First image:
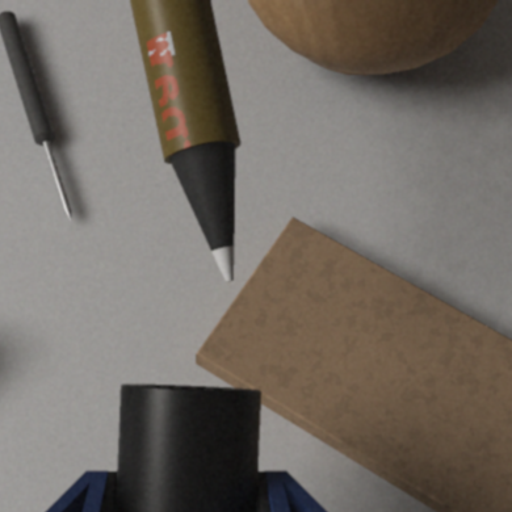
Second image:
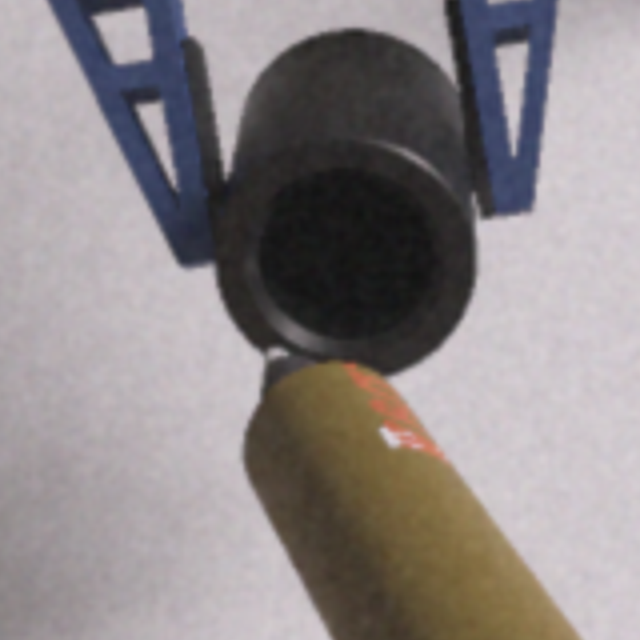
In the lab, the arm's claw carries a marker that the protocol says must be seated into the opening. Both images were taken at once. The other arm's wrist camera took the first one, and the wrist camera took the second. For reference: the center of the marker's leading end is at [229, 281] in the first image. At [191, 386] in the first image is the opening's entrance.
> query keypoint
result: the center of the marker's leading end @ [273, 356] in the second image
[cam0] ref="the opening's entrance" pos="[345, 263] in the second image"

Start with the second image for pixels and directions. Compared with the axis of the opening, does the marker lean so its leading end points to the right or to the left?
left
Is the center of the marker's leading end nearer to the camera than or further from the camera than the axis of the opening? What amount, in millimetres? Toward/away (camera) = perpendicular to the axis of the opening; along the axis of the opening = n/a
further, 2.7 mm
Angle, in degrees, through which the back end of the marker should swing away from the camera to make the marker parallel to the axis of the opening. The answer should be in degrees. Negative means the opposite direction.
6
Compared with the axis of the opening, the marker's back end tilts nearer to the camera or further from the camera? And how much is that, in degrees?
nearer, 6°
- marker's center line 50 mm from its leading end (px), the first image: [179, 44]
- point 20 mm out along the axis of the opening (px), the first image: [195, 291]
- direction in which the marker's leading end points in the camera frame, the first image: [0.21, 0.98, 0.04]
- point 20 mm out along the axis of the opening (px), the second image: [340, 330]
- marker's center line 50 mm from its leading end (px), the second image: [385, 535]
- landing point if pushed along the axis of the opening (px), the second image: [283, 279]
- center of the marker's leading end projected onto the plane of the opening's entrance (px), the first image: [225, 388]
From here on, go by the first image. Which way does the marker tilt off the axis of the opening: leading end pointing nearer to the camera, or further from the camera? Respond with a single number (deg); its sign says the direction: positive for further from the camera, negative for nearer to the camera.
2
